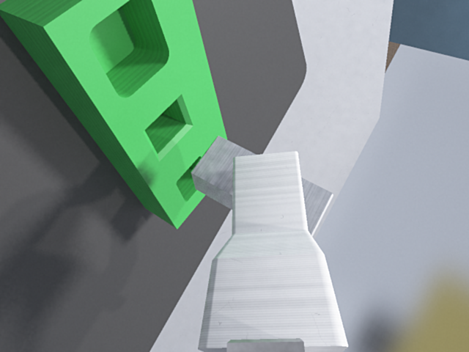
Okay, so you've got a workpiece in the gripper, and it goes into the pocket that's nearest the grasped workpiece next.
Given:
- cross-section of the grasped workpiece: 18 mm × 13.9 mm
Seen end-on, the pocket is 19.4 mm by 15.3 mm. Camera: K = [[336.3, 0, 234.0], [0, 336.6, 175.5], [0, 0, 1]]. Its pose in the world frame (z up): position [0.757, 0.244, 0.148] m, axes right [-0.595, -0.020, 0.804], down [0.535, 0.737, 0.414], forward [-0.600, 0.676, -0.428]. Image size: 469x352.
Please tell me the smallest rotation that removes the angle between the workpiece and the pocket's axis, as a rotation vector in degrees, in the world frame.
[9, 7, 0]
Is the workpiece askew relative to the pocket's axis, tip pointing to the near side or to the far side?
near side
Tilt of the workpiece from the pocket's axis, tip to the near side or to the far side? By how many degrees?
near side, 12 deg
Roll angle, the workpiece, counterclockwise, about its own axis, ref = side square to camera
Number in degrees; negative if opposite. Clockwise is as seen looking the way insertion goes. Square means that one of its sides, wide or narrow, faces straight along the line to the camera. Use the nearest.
-23
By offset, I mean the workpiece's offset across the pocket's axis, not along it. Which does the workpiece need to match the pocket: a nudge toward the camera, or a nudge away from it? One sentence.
It needs a nudge away from the camera.
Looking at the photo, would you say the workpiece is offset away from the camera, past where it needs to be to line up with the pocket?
No
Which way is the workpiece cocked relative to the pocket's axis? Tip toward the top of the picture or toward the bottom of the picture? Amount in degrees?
up, 1 deg
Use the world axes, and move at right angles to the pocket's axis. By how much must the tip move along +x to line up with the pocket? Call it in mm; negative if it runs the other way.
-6
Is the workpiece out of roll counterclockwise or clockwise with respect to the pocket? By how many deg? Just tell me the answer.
counterclockwise, 2 deg
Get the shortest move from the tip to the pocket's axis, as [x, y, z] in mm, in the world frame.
[-5.8, -2.1, 0.0]
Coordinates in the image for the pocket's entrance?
[170, 128]
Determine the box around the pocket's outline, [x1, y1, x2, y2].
[147, 100, 189, 156]
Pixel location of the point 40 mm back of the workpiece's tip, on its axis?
[301, 213]
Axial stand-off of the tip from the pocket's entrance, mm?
24 mm
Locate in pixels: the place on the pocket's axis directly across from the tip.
[215, 150]
